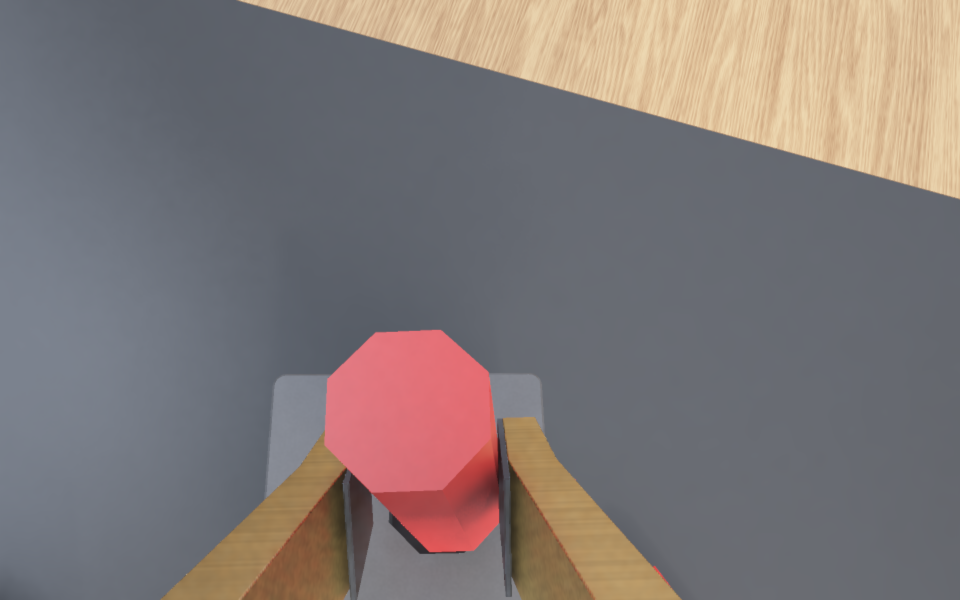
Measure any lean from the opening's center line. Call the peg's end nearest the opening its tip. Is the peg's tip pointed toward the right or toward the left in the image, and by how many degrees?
Toward the right, 7°

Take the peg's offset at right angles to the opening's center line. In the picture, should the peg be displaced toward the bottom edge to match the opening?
No

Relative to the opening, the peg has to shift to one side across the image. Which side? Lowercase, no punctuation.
left
